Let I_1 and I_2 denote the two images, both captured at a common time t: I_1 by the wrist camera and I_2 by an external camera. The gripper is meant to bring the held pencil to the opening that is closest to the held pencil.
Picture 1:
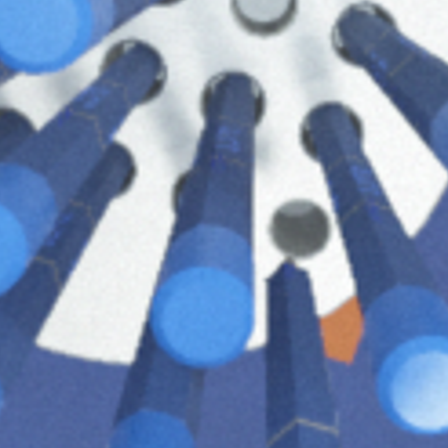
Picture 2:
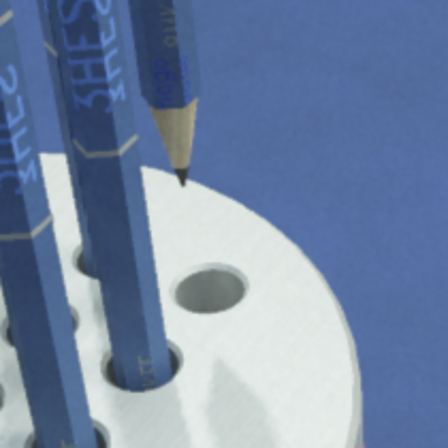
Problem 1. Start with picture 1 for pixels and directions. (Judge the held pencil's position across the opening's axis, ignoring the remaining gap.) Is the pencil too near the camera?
Yes
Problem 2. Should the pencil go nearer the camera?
No
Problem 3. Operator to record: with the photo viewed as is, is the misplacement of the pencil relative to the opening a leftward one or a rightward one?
Leftward
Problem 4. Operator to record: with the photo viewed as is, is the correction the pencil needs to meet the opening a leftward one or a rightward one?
Rightward
